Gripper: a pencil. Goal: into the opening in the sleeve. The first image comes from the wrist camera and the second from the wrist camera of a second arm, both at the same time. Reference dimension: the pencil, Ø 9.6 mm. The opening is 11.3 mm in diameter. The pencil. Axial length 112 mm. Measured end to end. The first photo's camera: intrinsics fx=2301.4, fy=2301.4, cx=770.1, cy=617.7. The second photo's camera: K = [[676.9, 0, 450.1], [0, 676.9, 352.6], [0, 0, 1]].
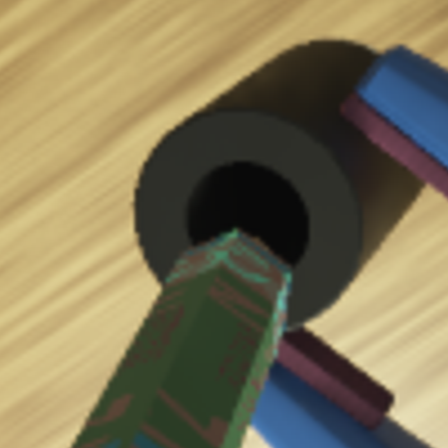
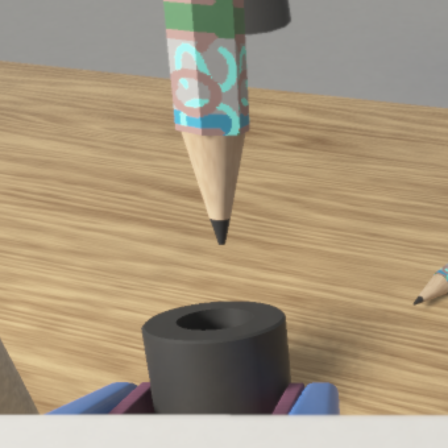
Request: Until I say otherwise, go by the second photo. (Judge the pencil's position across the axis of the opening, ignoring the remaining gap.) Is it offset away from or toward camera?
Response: Toward

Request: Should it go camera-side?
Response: No.

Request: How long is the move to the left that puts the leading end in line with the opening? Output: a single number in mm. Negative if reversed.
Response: +2.2

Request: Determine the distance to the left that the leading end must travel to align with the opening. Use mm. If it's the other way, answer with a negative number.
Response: +2.2

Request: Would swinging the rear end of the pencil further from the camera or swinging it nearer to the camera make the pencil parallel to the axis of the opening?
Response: Further

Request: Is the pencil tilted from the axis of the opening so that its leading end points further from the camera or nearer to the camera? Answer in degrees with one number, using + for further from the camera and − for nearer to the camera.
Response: +7
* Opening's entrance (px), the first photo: (247, 223)
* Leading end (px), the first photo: (255, 243)
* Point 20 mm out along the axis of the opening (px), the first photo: (191, 277)
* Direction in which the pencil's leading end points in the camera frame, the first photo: [-0.10, -0.38, 0.92]
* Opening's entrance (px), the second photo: (215, 318)
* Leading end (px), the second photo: (221, 244)
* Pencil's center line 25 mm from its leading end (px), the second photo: (208, 55)
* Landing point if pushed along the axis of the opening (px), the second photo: (231, 323)
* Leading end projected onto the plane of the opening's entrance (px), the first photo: (285, 213)

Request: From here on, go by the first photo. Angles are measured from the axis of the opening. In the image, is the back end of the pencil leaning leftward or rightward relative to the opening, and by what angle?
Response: Rightward, 7°
